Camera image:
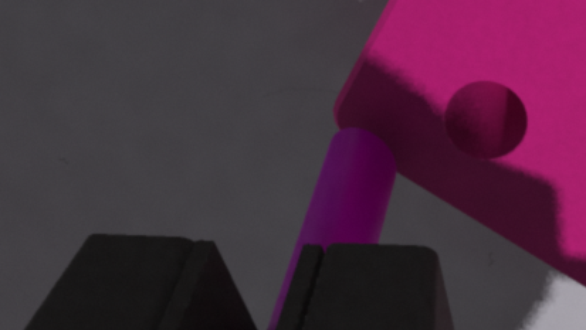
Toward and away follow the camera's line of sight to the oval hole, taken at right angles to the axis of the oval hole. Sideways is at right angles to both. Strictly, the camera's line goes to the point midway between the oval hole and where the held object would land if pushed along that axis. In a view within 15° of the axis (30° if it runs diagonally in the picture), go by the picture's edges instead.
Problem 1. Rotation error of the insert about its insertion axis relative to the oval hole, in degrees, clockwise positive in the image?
-32.9
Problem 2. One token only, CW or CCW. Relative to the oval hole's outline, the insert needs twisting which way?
CW
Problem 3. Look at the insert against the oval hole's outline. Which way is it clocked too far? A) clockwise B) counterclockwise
B
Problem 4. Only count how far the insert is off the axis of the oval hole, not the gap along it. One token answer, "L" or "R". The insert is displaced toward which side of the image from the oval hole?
L
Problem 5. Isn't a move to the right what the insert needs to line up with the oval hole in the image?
Yes
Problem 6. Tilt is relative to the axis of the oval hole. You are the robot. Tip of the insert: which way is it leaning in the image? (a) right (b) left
b
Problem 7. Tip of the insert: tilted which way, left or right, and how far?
9.7° to the left
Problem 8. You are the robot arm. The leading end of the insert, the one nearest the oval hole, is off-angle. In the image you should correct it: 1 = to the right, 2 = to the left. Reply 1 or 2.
1
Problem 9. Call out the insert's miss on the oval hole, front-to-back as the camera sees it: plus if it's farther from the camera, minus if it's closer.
+11 mm
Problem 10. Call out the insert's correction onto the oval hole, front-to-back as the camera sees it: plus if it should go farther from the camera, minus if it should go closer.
-11 mm
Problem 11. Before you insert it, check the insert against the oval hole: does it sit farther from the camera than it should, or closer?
Farther
